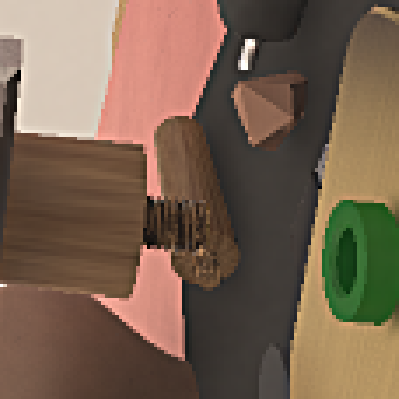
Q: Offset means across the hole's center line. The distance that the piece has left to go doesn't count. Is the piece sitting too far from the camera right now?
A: Yes
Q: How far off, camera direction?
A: 12 mm too far from the camera.
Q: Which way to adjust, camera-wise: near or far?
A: Near.
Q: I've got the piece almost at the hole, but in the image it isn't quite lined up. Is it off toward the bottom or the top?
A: top
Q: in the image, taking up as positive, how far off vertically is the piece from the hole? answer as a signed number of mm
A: +3 mm
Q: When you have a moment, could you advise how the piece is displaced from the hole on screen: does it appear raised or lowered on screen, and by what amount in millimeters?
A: Raised, 3 mm
